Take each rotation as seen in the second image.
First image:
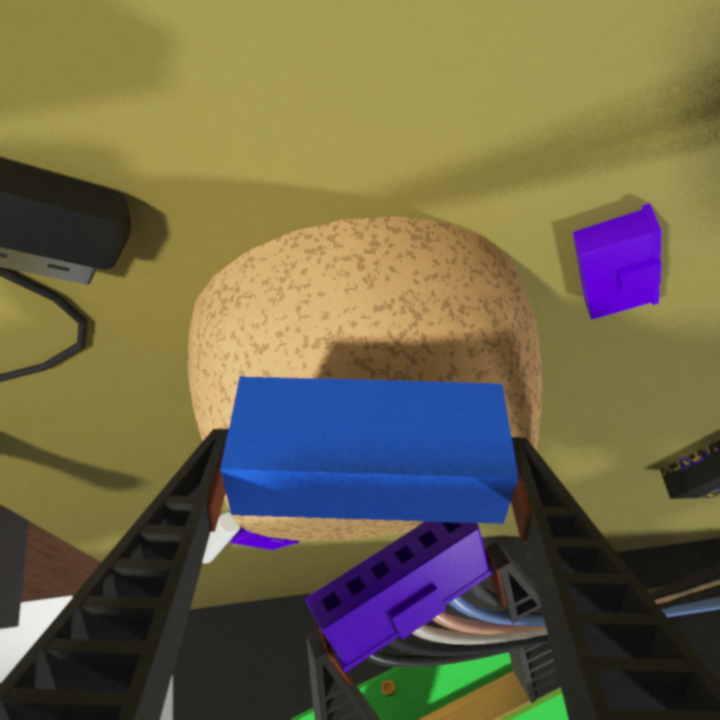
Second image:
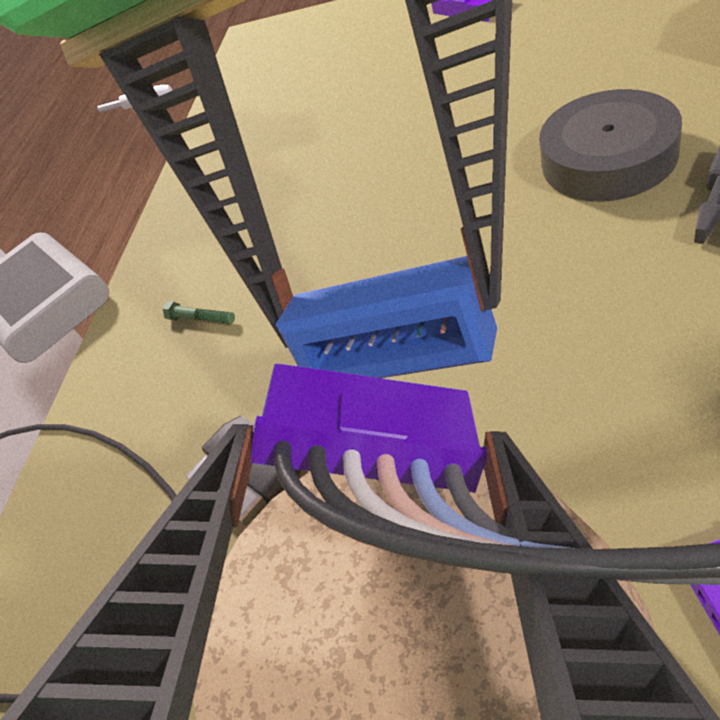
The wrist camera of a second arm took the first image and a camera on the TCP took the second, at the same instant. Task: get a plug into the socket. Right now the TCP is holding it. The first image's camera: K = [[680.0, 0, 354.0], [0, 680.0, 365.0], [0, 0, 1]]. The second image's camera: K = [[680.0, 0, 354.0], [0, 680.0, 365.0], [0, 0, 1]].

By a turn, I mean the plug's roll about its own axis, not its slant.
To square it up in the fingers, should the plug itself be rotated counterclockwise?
yes
